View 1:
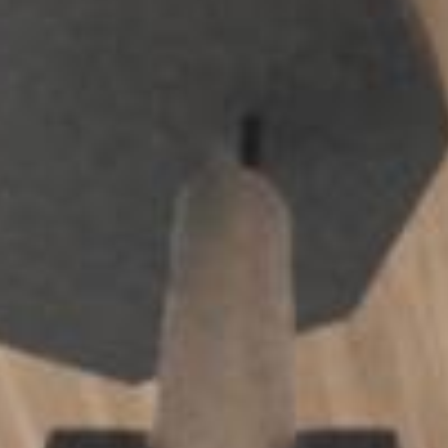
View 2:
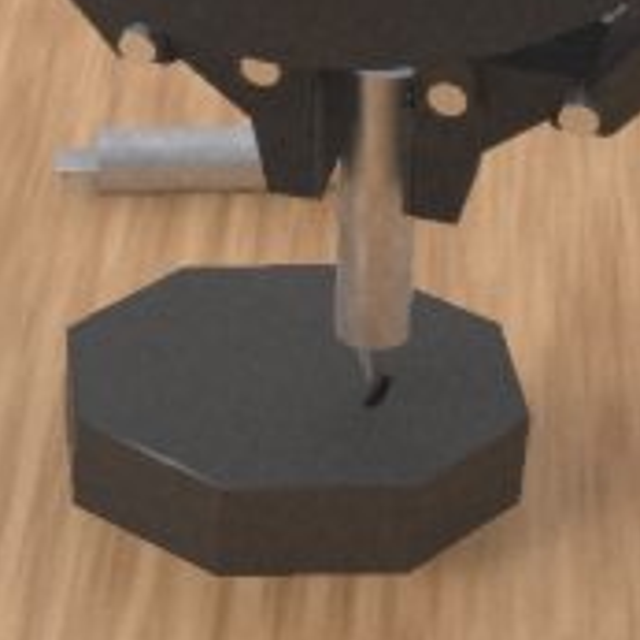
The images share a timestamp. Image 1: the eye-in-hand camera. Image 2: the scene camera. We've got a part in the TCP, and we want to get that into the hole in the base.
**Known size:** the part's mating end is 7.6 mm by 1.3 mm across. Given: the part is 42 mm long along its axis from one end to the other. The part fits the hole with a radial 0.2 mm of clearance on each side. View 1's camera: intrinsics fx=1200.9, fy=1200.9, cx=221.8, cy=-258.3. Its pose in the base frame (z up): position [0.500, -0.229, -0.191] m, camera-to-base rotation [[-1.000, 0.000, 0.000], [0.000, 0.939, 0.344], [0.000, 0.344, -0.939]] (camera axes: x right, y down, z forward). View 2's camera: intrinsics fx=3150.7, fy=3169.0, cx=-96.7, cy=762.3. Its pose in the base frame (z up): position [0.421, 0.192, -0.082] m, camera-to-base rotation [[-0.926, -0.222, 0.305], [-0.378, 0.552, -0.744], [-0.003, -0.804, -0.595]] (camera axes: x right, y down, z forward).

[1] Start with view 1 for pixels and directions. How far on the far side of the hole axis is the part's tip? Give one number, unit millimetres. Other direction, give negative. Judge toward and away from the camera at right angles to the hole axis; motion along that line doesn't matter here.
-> -0.3
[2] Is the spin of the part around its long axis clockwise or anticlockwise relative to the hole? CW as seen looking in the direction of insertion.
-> anticlockwise
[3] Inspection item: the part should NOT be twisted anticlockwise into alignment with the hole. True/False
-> True
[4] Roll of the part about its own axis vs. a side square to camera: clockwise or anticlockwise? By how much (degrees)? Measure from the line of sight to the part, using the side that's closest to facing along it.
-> 29° anticlockwise
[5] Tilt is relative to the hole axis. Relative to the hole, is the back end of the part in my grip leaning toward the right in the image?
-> No
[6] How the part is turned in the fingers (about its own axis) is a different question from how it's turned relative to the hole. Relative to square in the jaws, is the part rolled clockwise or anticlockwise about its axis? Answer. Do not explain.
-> anticlockwise
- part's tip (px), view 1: (235, 168)
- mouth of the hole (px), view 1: (250, 152)
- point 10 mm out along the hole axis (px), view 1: (253, 230)
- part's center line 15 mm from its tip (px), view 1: (230, 297)
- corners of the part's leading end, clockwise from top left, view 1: (210, 139), (222, 134), (260, 196), (248, 200)
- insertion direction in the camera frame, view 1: [0.00, -0.34, 0.94]
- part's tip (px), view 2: (369, 370)
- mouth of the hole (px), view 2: (378, 391)
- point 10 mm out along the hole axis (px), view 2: (385, 321)
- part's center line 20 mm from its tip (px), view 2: (376, 227)
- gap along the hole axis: 2.5 mm
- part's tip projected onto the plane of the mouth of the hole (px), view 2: (367, 388)
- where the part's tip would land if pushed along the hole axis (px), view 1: (235, 149)
